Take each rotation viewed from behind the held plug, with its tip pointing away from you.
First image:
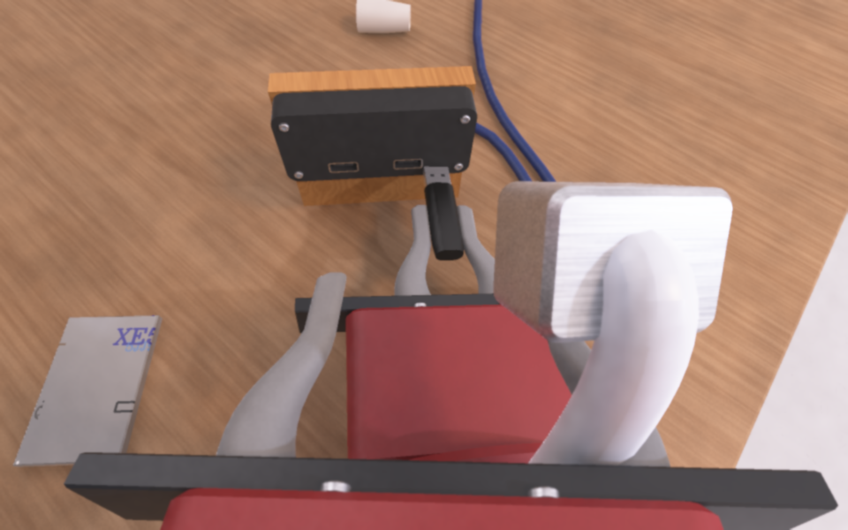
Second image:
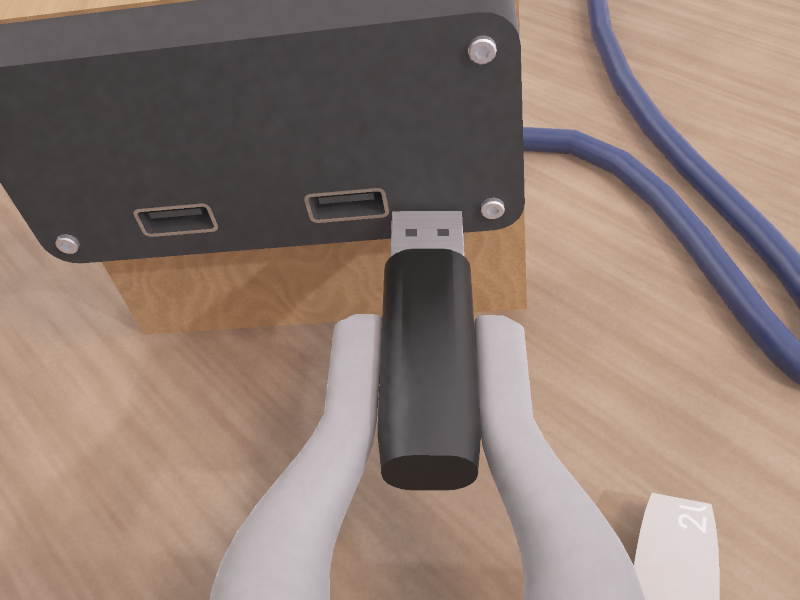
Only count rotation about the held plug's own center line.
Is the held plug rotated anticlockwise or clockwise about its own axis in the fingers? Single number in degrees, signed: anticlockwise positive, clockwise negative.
0
